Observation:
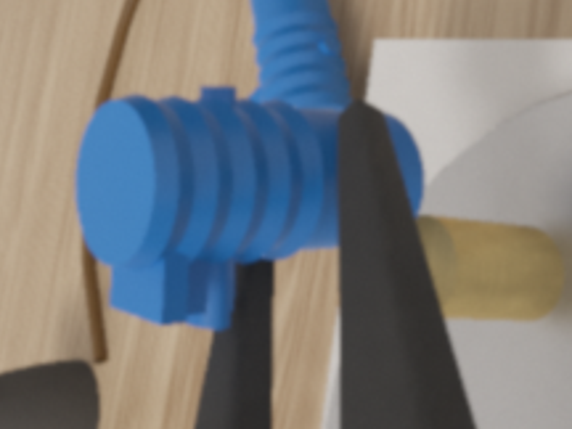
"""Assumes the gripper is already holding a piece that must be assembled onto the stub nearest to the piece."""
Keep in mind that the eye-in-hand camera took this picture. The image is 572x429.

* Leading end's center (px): (378, 176)
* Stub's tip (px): (421, 265)
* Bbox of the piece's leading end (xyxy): [335, 111, 426, 244]
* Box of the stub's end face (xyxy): [387, 214, 457, 317]
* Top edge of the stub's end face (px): (424, 214)
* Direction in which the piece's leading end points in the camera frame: [0.79, 0.08, 0.61]
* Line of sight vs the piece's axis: 47°
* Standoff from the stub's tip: 5 mm
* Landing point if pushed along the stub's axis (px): (402, 180)
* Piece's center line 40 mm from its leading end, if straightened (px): (143, 144)

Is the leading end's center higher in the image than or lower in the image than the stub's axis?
Higher

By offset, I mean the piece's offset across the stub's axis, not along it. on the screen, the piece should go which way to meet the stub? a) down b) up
a

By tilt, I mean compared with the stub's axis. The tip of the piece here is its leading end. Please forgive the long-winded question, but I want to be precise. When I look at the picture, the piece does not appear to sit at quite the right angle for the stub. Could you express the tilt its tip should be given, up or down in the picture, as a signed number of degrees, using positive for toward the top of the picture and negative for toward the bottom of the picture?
-7°

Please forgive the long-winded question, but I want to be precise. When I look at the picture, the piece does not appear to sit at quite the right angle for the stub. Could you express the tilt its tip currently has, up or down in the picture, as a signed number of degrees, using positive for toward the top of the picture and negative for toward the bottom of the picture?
+7°

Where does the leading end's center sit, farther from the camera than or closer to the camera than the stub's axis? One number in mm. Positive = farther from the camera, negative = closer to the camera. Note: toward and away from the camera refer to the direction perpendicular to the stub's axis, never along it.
5

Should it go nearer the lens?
Yes

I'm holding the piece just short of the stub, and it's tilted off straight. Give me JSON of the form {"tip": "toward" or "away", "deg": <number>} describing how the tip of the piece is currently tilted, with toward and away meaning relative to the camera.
{"tip": "away", "deg": 3}

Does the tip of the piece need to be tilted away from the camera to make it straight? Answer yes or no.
no
